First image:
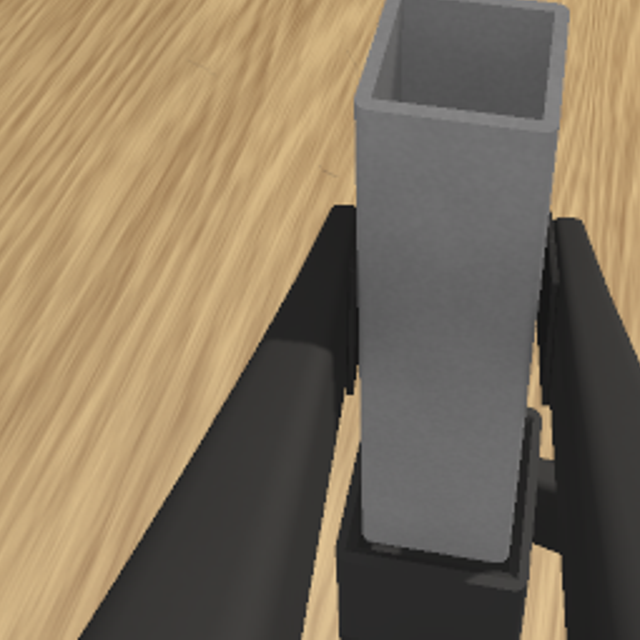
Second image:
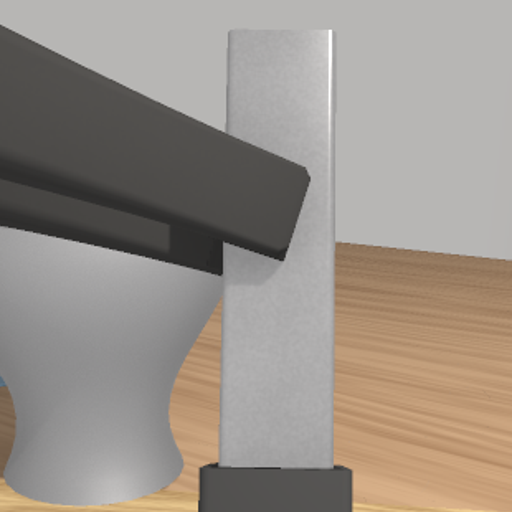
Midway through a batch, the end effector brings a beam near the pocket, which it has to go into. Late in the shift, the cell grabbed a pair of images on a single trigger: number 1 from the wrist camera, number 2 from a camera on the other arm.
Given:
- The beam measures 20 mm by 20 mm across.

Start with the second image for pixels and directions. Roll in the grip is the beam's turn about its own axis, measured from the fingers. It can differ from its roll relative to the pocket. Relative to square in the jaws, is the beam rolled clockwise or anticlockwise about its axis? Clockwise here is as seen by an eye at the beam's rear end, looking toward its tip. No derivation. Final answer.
clockwise
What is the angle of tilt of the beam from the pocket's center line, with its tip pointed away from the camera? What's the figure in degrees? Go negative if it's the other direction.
0
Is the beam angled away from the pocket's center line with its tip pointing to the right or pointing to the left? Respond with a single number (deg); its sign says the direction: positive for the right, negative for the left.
0
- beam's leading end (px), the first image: (444, 479)
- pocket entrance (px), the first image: (444, 479)
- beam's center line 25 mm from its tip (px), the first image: (450, 372)
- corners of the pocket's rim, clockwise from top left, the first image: (387, 402), (523, 423), (509, 567), (357, 542)
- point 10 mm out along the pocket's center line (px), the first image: (446, 439)
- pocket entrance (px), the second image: (275, 466)
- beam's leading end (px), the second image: (275, 465)
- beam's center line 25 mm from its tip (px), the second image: (277, 331)
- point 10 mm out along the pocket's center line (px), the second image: (276, 412)
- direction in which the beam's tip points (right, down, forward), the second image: [-0.02, 0.99, -0.10]
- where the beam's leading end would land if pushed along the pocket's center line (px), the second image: (275, 466)
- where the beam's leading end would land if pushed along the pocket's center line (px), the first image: (444, 480)
